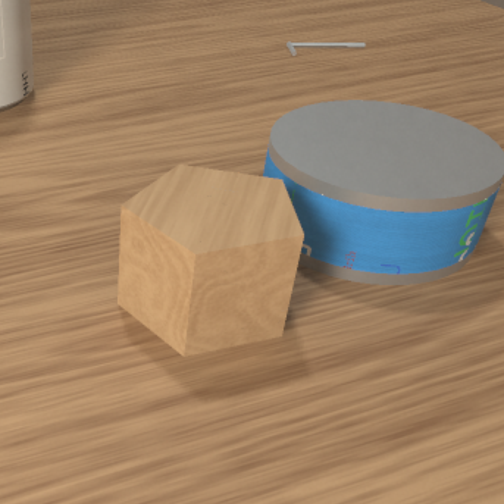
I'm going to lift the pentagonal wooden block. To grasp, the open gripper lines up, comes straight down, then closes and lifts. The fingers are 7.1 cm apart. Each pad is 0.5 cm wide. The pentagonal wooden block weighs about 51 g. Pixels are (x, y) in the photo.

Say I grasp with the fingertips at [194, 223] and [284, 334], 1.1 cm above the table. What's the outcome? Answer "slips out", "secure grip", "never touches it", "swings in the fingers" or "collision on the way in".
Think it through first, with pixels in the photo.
Way in: clear.
The fingers overlap it by 2.8 cm from their tips.
Width at the pads: 4.8 cm
Once gripped, the pads press on it about 20° from head-on.
Weight: about 51 g
Center of mass: [209, 257], 1.1 cm horizontally from the middle of where it's gripped
The pads can hold that.
Answer: secure grip
